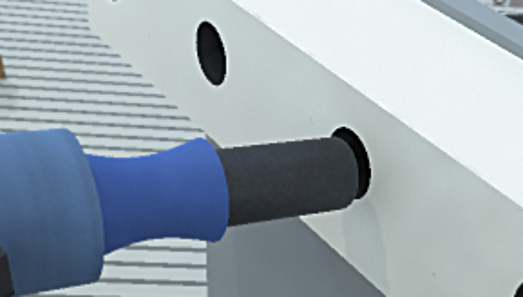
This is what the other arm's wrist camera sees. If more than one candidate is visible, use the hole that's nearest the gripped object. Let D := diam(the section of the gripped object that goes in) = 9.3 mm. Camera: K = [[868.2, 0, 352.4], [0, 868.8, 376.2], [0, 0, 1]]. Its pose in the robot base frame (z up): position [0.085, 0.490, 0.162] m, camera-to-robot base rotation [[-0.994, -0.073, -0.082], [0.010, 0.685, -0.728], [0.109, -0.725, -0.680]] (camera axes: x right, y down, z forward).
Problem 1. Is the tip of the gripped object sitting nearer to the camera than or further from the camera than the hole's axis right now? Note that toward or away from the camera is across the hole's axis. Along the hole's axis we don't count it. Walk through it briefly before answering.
Tip at [339, 173], hole at [348, 163]
Gap along the axis ≈ 2.8 mm
Pushed straight in, it lands at [356, 168]
Its miss has a component of 6.5 px nearer to the camera
Scale that way ≈ 4.2 px/mm
Offset = 6.5 / 4.2 = 1.5 mm
Final answer: nearer

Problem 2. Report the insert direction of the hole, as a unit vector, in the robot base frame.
[-0.81, -0.58, 0.00]

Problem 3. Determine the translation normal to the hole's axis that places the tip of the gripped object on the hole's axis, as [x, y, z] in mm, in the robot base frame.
[1.0, -1.4, -0.2]

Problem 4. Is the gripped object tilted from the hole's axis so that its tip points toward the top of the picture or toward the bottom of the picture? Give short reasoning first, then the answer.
Tip at [339, 173]
30 mm back along its center line: [117, 202]
If it were straight, that would be at [126, 232]
The difference has a component of 31.9 px toward the top of the picture
At about 9.1 px/mm, that's 31.9 / 9.1 = 3.5 mm
Its back end leans asin(3.5 / 30) = 7° that way, so its tip points toward the bottom of the picture
Final answer: down
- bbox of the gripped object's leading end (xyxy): [321, 138, 358, 207]
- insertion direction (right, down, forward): [0.80, -0.34, 0.49]
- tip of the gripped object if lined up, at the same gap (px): [331, 168]
